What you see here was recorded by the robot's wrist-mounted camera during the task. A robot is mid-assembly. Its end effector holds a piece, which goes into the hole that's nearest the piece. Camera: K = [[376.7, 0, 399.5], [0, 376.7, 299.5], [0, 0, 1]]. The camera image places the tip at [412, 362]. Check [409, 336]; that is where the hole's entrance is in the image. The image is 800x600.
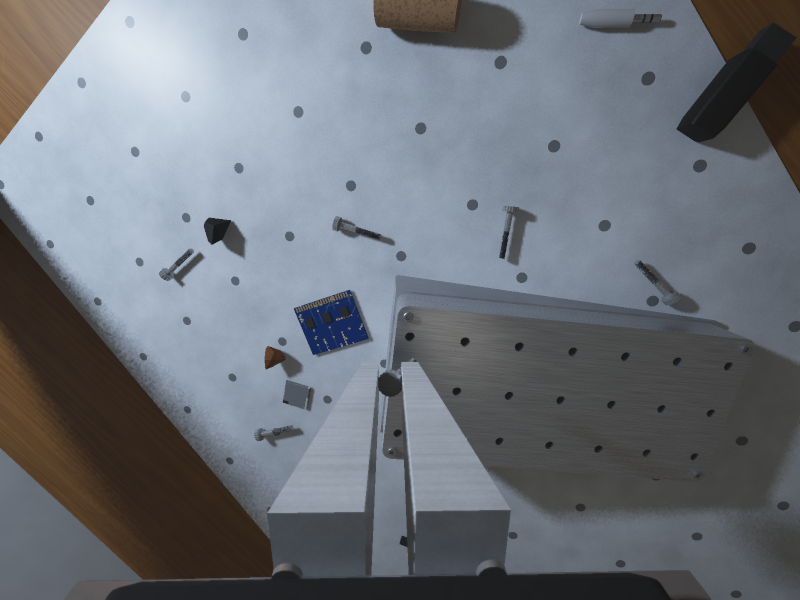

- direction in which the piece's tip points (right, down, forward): [0.31, -0.11, 0.94]
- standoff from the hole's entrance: 26.1 mm
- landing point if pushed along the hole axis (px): [410, 340]
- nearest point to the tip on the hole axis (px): [412, 358]
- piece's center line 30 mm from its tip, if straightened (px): [417, 396]
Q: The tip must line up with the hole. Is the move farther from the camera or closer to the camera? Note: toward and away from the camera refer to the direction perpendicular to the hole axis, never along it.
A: closer
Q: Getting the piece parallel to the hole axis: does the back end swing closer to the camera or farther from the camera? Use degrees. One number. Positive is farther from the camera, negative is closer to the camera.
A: 12.0
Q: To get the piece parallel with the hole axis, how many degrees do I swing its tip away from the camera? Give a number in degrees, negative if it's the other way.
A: -12.0
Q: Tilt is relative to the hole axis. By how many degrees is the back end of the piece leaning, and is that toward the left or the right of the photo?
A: 18.2°, toward the left.
